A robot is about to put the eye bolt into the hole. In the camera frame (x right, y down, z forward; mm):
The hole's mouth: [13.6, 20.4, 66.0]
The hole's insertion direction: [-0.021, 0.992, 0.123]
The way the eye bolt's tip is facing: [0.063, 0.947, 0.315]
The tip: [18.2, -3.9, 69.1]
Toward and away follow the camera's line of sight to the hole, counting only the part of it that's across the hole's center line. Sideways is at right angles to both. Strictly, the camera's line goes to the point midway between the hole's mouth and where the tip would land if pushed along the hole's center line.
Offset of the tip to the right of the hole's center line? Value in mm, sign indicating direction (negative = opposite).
+2.5
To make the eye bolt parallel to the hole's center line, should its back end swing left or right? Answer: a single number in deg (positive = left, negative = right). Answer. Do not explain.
-2.0
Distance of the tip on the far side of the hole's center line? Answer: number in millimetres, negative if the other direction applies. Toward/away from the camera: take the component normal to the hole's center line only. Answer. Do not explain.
+6.9
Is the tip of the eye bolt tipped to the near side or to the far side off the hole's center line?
Far side
